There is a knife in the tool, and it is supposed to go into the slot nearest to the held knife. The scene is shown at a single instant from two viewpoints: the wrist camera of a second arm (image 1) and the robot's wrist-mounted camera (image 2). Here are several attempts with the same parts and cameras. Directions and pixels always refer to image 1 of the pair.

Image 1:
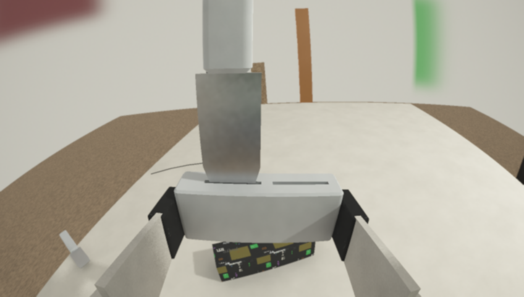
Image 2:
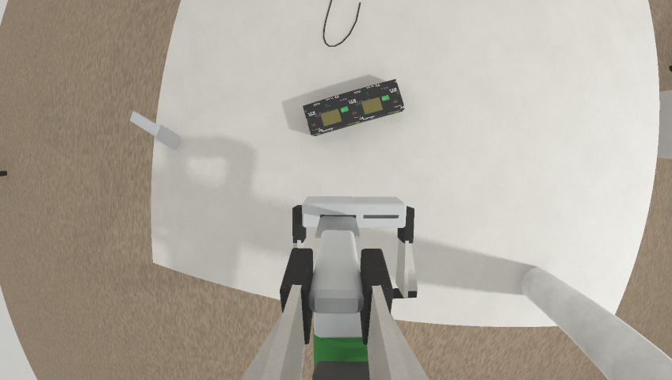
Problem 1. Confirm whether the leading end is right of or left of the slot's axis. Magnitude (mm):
0 mm

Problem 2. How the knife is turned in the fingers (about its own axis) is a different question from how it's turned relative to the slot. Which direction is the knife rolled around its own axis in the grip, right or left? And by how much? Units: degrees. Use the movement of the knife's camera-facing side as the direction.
0°

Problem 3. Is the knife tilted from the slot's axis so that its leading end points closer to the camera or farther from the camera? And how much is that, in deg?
0°

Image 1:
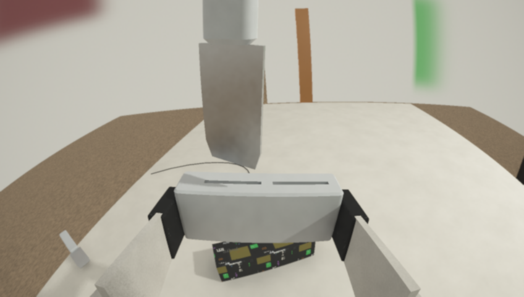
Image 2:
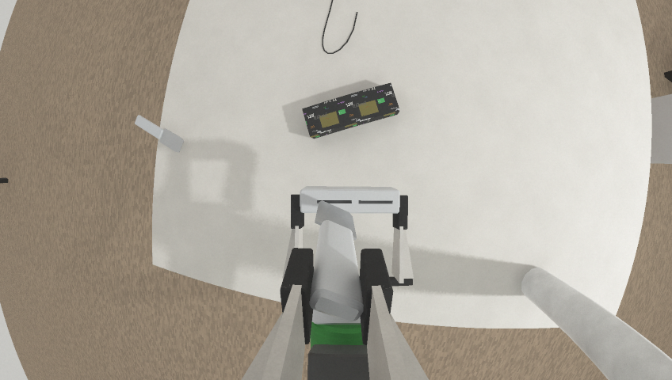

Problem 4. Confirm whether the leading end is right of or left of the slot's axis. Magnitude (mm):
1 mm right

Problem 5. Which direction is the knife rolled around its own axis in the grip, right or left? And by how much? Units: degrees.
24° left

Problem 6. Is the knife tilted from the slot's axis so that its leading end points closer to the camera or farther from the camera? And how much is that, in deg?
8° farther

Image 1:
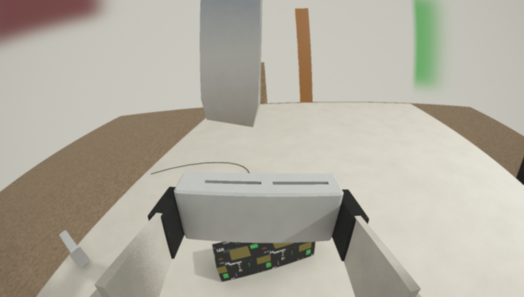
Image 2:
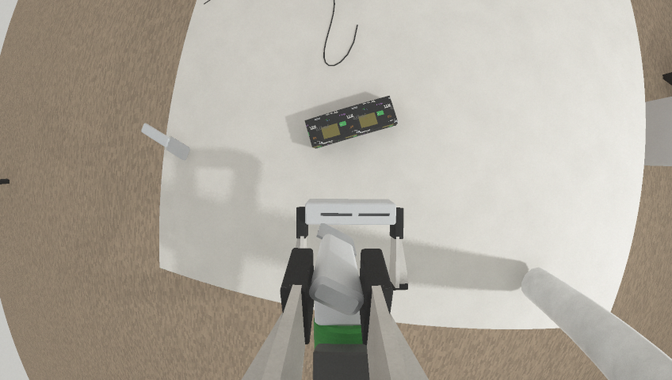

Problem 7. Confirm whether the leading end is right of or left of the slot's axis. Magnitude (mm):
0 mm

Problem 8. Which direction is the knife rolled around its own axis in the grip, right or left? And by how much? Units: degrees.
27° left

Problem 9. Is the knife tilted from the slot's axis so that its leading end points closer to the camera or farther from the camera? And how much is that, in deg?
2° closer

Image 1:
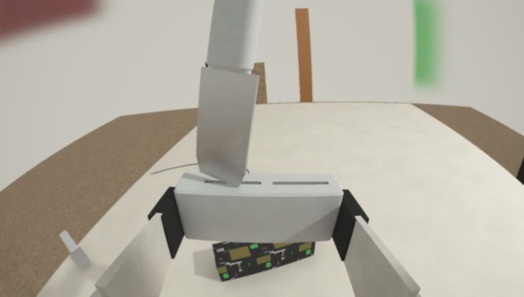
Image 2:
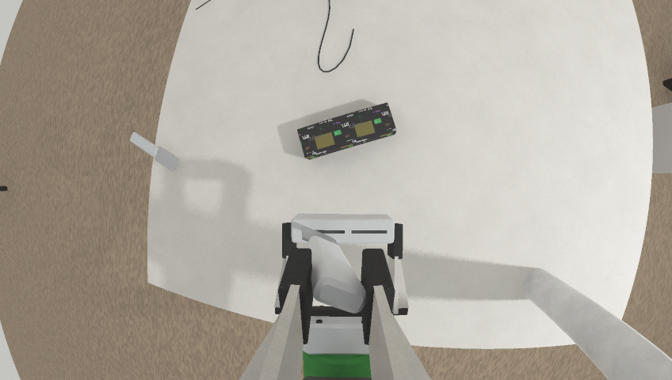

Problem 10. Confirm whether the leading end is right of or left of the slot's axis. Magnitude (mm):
6 mm left

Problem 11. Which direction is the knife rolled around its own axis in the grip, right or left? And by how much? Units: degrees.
24° left

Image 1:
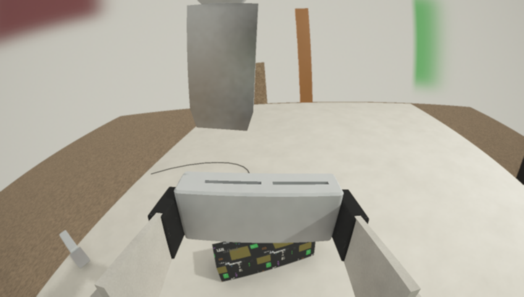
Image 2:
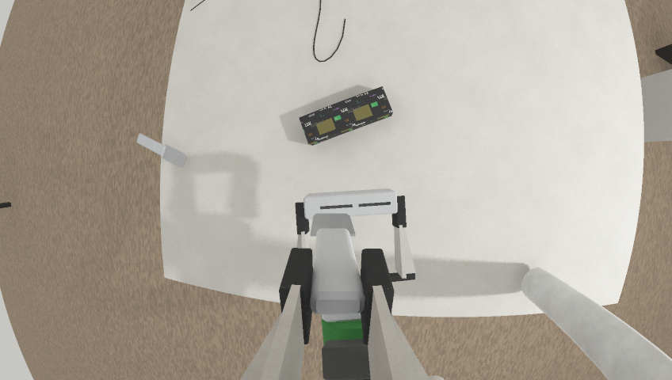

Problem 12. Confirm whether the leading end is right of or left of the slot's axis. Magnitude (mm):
3 mm left

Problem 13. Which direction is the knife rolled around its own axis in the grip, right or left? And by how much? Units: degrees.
0°

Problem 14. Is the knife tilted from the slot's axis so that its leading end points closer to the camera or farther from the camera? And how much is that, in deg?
5° farther
